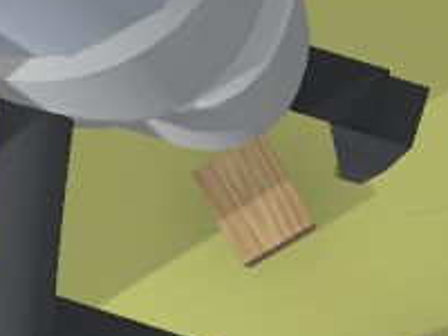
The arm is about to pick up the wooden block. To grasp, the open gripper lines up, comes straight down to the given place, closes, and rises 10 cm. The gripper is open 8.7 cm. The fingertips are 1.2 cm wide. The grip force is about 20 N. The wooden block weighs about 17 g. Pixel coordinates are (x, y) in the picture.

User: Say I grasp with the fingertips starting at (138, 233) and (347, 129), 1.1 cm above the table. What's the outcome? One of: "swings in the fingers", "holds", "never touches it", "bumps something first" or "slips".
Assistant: holds
